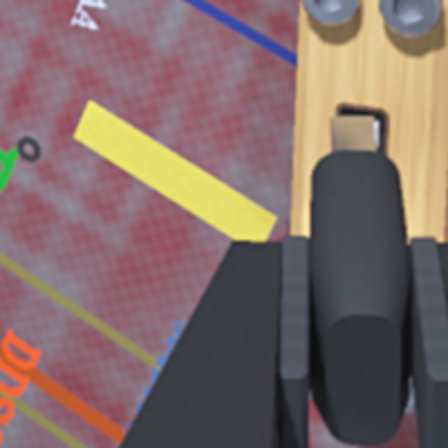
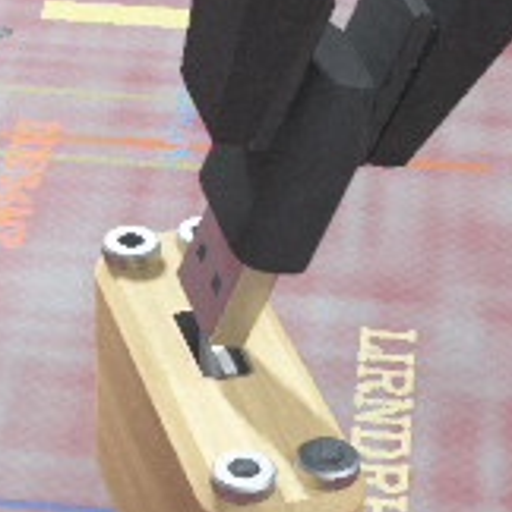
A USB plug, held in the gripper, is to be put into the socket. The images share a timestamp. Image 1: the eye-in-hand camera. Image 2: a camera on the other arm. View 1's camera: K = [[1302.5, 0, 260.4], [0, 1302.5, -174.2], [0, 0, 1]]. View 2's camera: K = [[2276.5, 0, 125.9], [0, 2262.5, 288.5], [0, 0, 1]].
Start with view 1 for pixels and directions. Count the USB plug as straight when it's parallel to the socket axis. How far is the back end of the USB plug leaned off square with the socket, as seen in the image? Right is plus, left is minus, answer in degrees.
18°
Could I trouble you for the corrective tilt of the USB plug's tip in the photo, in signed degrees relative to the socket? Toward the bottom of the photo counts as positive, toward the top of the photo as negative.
+7°
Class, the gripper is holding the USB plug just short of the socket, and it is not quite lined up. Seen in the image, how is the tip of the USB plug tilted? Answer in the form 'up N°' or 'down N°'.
up 7°
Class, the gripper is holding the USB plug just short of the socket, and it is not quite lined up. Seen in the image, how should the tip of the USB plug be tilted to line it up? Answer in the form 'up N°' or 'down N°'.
down 7°
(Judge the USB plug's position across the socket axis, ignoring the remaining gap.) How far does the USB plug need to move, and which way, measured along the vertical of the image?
1.1 mm toward the bottom
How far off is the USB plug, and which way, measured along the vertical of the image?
1.1 mm toward the top
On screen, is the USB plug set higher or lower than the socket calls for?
higher
